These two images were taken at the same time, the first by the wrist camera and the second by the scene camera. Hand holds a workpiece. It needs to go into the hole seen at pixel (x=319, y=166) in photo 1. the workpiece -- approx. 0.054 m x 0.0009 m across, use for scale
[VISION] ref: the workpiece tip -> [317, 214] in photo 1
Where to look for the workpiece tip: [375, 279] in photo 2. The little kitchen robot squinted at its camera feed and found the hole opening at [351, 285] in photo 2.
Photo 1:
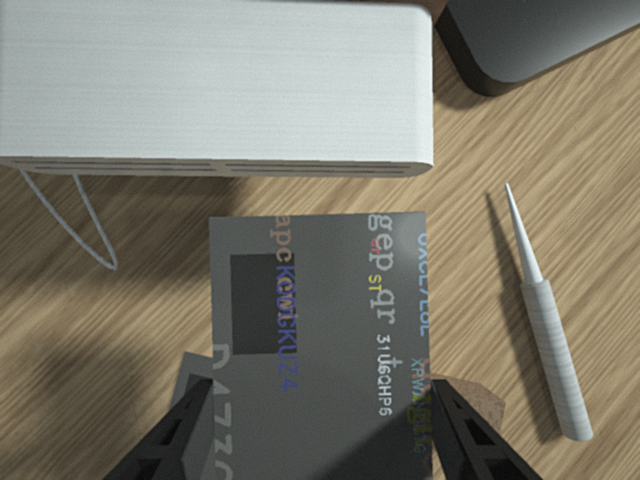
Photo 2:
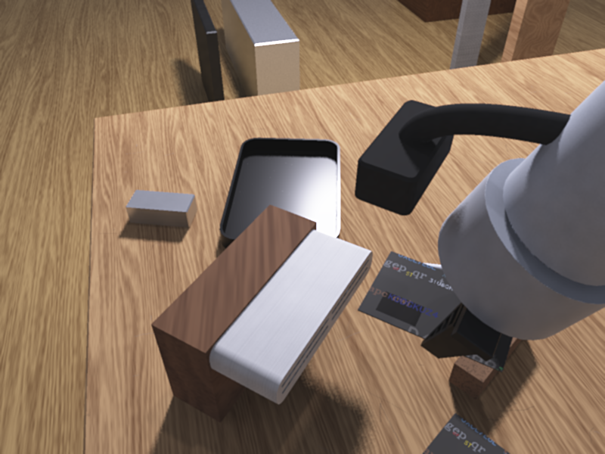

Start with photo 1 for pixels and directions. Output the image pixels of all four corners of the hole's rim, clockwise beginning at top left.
[225, 163], [410, 166], [408, 168], [227, 165]

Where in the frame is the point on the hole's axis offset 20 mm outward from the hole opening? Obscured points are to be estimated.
[319, 232]

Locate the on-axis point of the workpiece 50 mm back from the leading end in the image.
[322, 414]

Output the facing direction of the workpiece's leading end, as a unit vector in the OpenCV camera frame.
[-0.03, -1.00, 0.00]

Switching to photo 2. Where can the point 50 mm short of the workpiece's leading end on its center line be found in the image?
[452, 310]

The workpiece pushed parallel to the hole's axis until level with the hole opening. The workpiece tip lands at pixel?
[351, 269]

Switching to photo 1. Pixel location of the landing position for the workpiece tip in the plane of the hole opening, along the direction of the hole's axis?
[317, 150]

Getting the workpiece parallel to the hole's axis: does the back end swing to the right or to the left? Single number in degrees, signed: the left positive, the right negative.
+2

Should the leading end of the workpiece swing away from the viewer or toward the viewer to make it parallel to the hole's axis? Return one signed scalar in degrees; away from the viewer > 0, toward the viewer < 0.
+2

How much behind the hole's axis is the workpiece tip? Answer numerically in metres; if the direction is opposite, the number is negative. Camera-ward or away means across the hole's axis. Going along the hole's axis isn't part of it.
-0.0156

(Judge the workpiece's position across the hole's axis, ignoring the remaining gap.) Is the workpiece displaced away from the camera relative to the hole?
No

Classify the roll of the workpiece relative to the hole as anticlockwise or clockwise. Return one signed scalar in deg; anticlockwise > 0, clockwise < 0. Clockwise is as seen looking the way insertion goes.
+3
